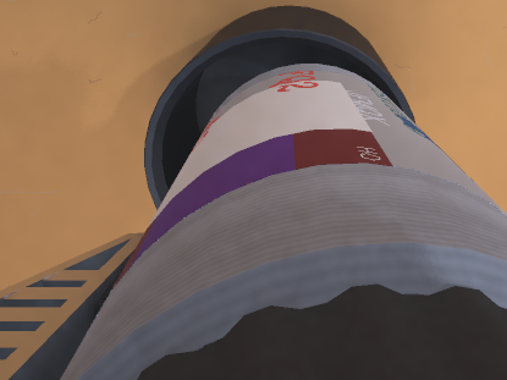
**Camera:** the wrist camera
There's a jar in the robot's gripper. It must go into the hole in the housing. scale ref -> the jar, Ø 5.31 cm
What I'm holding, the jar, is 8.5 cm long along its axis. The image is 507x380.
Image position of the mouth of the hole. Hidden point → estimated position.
(284, 163)

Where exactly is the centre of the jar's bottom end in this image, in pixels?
(306, 169)

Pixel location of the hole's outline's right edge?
(404, 166)

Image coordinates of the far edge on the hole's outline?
(279, 270)

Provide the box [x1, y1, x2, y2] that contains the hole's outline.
[159, 44, 404, 270]

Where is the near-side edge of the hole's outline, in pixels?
(289, 44)

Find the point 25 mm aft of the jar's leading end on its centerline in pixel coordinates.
(314, 228)

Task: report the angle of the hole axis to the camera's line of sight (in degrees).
31

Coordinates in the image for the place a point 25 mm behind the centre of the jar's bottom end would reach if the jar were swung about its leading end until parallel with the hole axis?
(307, 245)

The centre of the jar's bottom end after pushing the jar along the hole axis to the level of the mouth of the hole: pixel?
(306, 161)

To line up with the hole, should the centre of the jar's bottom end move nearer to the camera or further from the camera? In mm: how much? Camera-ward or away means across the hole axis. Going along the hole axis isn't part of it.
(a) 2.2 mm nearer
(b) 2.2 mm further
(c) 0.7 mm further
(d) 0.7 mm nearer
c

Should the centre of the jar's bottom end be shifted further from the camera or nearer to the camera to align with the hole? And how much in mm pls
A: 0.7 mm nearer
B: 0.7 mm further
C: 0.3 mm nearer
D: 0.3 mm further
B

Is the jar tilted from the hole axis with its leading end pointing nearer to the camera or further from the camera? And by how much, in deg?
7° further

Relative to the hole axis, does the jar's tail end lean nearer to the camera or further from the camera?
Nearer

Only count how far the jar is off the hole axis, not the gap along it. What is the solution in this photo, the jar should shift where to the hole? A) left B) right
A

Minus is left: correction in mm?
-5.7 mm

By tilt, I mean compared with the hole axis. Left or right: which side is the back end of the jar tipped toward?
Right

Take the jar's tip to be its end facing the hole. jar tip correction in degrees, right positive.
3

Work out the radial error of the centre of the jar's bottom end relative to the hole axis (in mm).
5.8
